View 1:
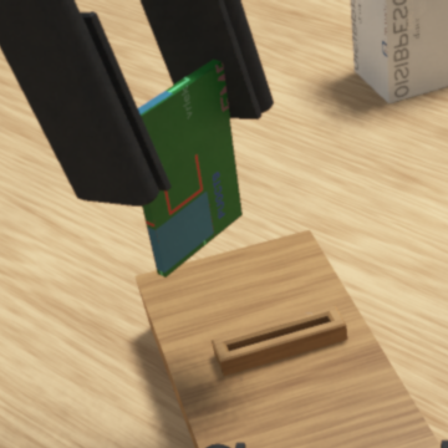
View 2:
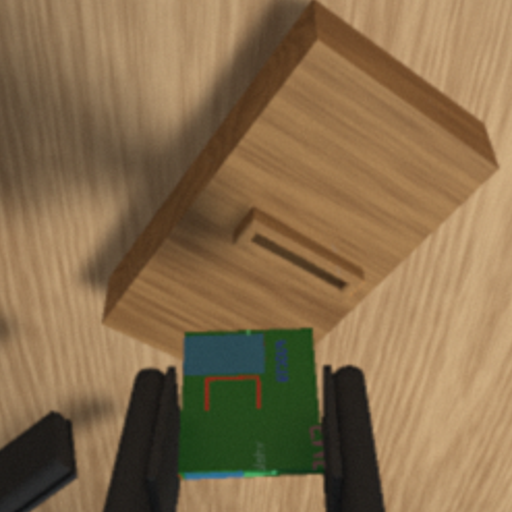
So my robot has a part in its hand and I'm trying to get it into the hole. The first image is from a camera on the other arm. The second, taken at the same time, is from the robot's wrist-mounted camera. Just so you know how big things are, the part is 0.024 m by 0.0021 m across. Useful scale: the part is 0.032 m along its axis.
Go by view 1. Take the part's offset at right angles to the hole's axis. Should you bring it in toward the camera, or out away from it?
Out away from it

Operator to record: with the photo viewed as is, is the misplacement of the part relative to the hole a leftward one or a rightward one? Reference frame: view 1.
Leftward

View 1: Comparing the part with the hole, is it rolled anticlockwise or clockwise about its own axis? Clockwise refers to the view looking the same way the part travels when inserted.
Anticlockwise

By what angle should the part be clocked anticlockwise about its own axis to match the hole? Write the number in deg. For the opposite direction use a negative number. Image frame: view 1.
-36
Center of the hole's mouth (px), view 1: (278, 331)
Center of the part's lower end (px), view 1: (201, 244)
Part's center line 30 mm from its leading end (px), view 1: (176, 99)
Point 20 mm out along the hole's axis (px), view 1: (267, 258)
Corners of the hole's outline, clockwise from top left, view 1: (225, 342), (327, 313), (331, 319), (228, 349)
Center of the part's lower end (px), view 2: (248, 332)
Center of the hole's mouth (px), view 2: (300, 264)
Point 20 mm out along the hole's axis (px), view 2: (303, 329)
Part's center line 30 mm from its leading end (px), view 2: (251, 464)
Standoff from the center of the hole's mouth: 27.9 mm
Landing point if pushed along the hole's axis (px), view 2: (249, 239)
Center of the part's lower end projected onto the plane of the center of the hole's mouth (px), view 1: (225, 349)

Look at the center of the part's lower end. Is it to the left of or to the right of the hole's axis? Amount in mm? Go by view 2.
Left, 10.7 mm

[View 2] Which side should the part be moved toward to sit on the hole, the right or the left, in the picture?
right
